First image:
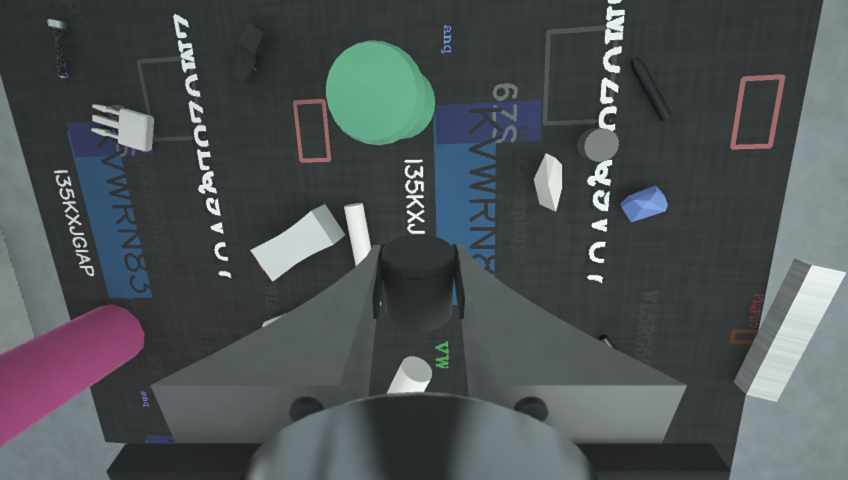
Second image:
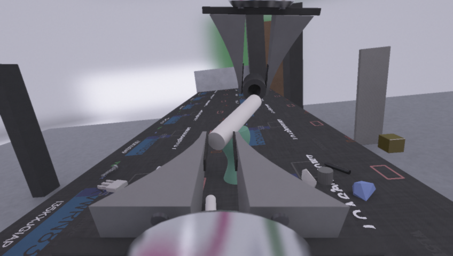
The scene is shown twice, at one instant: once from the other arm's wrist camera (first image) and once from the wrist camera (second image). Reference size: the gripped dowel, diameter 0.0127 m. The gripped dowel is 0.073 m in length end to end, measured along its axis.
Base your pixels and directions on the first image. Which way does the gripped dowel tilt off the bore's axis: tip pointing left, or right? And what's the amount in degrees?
21° right
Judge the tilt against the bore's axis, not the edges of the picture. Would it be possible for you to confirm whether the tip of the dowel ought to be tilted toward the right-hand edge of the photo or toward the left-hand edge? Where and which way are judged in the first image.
It ought to be tilted toward the left-hand edge.
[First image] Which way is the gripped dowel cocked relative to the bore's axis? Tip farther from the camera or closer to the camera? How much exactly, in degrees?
1° closer
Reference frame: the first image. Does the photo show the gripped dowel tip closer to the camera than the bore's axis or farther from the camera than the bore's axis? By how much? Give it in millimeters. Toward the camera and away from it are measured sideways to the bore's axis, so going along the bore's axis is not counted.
0.2 mm farther
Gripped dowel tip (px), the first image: [417, 369]
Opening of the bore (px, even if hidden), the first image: [418, 309]
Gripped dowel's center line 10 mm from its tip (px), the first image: [408, 386]
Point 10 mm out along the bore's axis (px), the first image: [418, 331]
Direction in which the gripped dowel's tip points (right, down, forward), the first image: [0.36, -0.82, -0.45]
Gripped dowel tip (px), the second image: [254, 101]
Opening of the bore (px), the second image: [254, 90]
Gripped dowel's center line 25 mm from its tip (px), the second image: [244, 112]
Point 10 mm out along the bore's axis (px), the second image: [254, 94]
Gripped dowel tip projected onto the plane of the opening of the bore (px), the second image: [253, 90]
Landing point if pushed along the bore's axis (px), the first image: [416, 309]
